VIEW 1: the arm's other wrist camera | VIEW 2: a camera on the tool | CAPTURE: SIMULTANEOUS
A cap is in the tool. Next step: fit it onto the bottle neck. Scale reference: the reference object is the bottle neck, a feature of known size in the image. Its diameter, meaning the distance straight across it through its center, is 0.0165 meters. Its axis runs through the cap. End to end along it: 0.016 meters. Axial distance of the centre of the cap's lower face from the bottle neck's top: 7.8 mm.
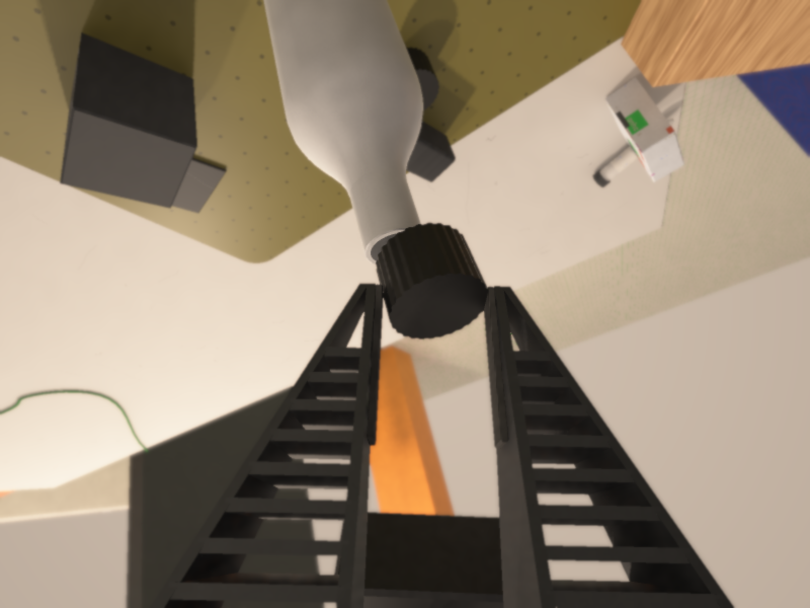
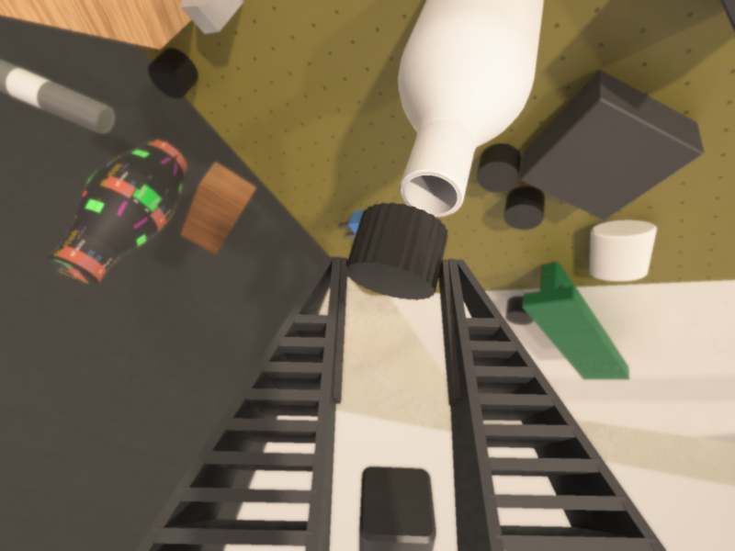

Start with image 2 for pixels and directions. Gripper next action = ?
Swing the cap's tail end 12° closer to the camera, pivoting on its leading end. Shift the cap 4.2 mm right and 5.6 mm closer to the camera. Then push it straight on.
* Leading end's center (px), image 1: (421, 259)
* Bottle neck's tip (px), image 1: (395, 248)
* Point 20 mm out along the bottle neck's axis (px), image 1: (415, 316)
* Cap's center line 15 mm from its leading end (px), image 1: (438, 306)
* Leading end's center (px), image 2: (404, 227)
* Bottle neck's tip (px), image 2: (430, 195)
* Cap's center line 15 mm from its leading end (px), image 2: (389, 280)
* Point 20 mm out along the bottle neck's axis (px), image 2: (413, 257)
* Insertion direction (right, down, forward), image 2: [0.28, -0.81, 0.51]
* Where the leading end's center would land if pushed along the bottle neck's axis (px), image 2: (410, 205)
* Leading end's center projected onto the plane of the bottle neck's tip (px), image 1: (413, 233)
